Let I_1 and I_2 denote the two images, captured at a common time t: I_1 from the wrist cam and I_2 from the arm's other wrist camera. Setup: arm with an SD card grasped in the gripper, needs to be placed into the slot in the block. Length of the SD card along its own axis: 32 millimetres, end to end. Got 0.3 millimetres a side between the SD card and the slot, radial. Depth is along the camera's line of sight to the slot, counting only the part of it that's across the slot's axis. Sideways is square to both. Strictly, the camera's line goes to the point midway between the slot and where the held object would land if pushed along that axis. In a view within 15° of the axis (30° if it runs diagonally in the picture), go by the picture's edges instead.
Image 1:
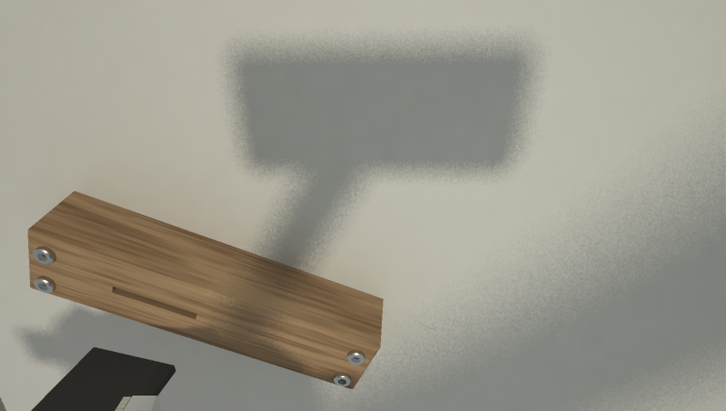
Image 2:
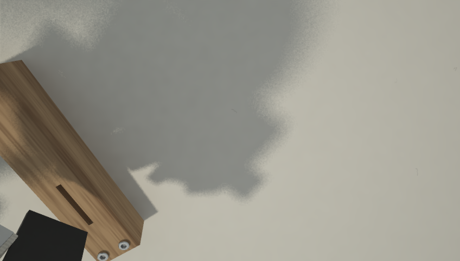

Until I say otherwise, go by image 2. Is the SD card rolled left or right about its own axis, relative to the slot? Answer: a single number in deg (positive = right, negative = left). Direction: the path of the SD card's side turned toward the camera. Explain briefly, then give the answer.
Across its leading end, its midline runs from [28, 211] to [86, 233]
Matched to the slot, that would run from [36, 204] to [78, 239]
So it's rolled about 22° left
So: -22
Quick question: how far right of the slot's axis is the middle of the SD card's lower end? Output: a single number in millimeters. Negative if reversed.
-2.1
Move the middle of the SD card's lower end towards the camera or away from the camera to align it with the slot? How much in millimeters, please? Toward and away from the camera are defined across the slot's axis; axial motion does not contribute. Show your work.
Image 2: leading end at [58, 222], slot at [75, 205]
Image 1: leading end at [134, 358], slot at [154, 303]
Let g be the gap along the axis, d the offset away from image 2's camera, and s the offset to the right in image 2
s ≈ -2.1 mm
In image 2 it looks 8.2 mm out along the axis: 0.59 g + 0.81 d + 0.01 s = 8.2
In image 1 it looks 14.0 mm out along the axis: 0.8 g - 0.44 d + 0.42 s = 14.0
Solving: g = 17.3 mm, d = -2.4 mm
So: 2.4 mm away
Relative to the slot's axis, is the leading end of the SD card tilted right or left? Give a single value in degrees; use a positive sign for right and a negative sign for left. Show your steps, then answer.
Leading end at [58, 222]
10 mm back along its center line: [51, 242]
If it were straight, that would be at [48, 239]
The difference has a component of 4.4 px right
At about 2.88 px/mm, that's 4.4 / 2.88 = 1.5 mm
Its rear end leans asin(1.5 / 10) = 9° that way, so its leading end points left
So: -9
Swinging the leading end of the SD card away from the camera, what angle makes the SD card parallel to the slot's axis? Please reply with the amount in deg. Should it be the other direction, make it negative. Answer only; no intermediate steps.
4
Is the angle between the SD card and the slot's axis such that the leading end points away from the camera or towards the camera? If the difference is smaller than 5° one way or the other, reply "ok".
ok
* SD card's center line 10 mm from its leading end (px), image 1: [106, 390]
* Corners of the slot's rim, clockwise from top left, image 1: [112, 286], [197, 313], [195, 319], [112, 292]
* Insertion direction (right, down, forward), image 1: [0.08, -0.54, 0.84]
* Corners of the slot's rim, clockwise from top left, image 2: [55, 186], [60, 184], [93, 222], [88, 225]
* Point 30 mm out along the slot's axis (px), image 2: [48, 251]
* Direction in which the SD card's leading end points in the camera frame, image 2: [-0.26, -0.45, 0.86]
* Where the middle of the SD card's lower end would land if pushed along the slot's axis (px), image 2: [73, 199]
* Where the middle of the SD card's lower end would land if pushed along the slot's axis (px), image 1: [164, 309]
